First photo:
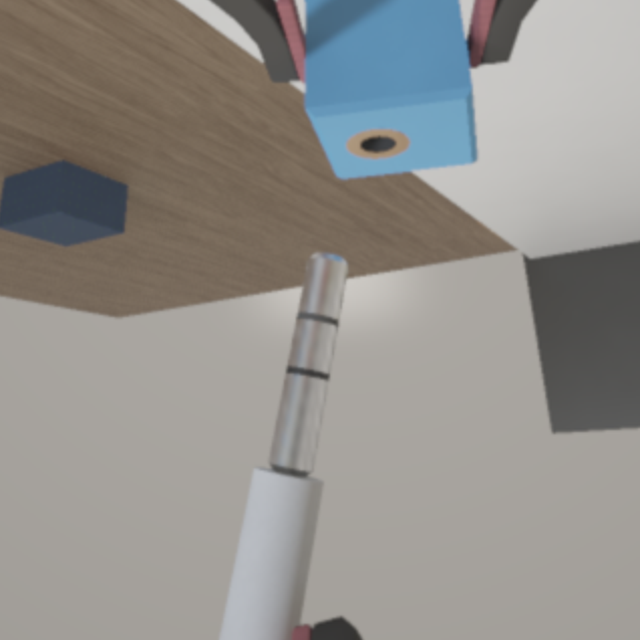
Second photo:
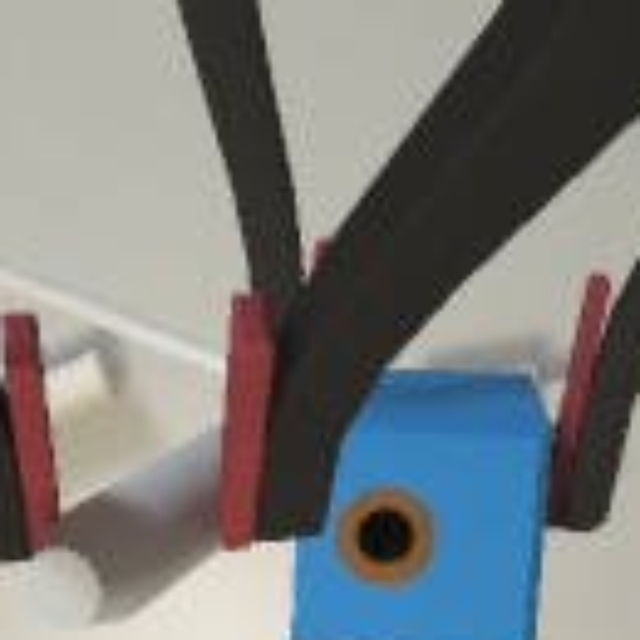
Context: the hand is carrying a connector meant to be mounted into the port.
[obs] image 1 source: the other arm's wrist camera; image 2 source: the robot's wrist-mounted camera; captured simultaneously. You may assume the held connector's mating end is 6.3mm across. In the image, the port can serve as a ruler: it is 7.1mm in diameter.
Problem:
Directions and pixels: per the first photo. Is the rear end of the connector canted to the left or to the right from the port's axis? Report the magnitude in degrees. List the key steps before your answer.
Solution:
Tip at (329, 256)
30 mm back along its center line: (289, 474)
If it were straight, that would be at (335, 478)
The difference has a component of 47.7 px to the left
At about 7.45 px/mm, that's 47.7 / 7.45 = 6.4 mm
Its rear end leans asin(6.4 / 30) = 12° that way, so its tip points to the right
So: left, 12 degrees
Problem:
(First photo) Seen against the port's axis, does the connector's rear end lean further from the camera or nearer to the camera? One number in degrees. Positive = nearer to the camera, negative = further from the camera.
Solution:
-7
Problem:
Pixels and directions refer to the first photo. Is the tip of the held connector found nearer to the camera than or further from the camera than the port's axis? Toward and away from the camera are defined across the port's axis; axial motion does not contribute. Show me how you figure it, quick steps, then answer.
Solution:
Tip at (329, 256), port at (378, 144)
Gap along the axis ≈ 28.3 mm
Pushed straight in, it lands at (325, 99)
Its miss has a component of 47.6 px nearer to the camera
Scale that way ≈ 2.69 px/mm
Offset = 47.6 / 2.69 = 17.7 mm
So: nearer
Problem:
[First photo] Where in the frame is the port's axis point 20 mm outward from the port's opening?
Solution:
(384, 243)
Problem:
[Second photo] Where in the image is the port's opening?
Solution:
(385, 536)
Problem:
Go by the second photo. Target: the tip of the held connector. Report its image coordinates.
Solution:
(327, 411)
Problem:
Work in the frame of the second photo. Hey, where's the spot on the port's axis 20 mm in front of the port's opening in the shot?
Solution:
(380, 570)
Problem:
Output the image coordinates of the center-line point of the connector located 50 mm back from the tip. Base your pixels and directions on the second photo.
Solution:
(150, 529)
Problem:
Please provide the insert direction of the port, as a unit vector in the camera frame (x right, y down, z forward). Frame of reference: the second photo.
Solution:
[0.23, -0.23, 0.95]
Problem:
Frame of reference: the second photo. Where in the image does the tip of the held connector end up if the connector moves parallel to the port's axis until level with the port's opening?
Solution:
(340, 381)
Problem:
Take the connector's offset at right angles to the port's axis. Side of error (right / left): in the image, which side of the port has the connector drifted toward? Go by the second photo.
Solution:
Left
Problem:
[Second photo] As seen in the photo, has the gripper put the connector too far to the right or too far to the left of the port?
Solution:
It has put it too far to the left.
